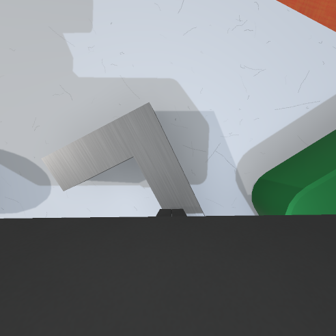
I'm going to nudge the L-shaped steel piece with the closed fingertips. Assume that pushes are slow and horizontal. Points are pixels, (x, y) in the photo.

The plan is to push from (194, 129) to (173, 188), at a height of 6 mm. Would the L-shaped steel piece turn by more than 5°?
Yes
